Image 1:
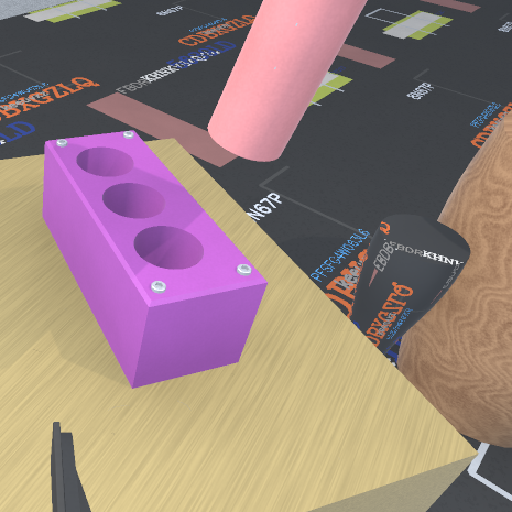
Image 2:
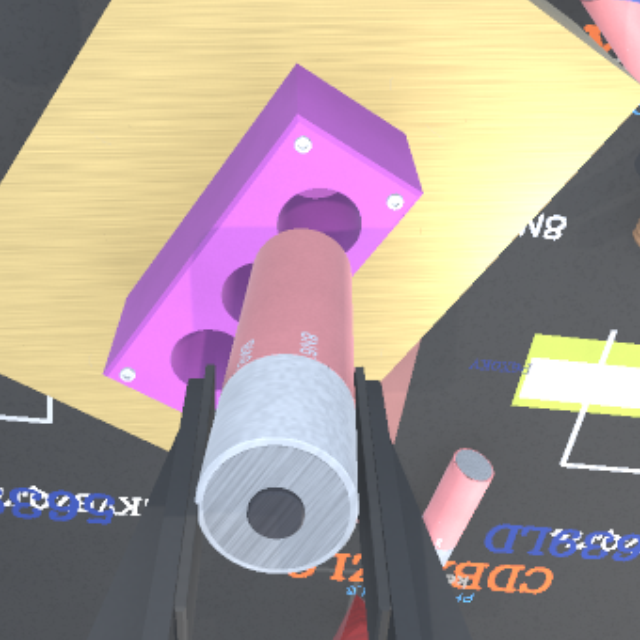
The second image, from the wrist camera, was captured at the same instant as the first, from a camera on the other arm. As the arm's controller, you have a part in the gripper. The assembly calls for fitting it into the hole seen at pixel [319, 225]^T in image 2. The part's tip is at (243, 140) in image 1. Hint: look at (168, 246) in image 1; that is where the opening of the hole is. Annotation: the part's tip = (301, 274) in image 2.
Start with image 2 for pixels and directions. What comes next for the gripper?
Tilt the part's tail end 3° right and 10° to the far side, pivoting on its leading end. Move the part 4.5 mm right and 13.0 mm to the far side. Then slide it straight in.

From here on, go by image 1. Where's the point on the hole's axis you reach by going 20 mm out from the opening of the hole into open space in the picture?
(179, 194)

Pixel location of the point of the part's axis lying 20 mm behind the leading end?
(277, 71)

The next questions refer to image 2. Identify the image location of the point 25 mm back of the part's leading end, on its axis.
(295, 333)

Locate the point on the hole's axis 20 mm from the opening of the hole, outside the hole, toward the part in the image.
(321, 268)

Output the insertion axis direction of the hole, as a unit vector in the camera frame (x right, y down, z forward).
[-0.04, -0.44, 0.90]

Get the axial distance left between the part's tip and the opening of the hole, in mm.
40.8 mm

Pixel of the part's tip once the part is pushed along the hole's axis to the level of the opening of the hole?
(300, 182)

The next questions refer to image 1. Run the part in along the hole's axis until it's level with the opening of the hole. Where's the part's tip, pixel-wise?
(211, 255)
